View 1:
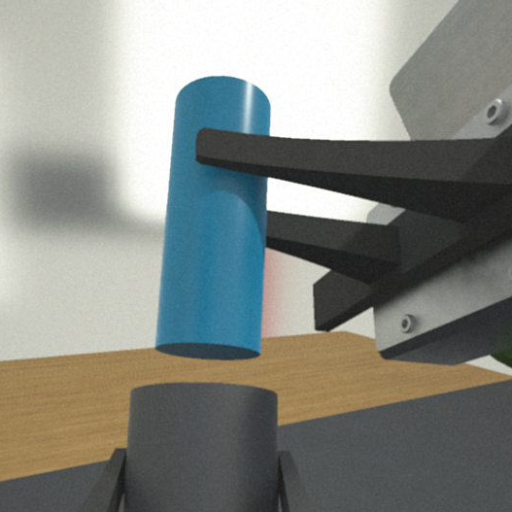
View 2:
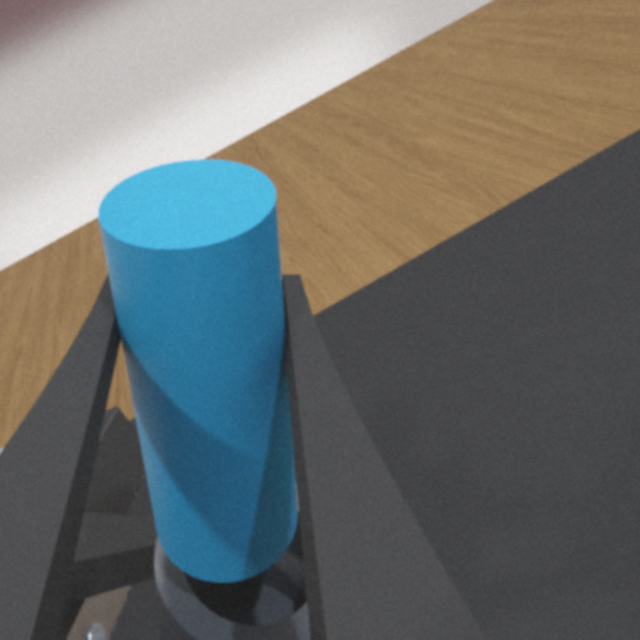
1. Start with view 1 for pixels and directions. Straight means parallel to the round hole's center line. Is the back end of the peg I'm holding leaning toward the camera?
Yes.
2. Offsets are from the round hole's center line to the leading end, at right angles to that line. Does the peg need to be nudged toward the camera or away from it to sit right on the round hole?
Away from it
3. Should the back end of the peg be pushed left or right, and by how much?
Left, 2.1°
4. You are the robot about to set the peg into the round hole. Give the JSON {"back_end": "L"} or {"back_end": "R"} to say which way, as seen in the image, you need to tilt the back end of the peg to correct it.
{"back_end": "L"}
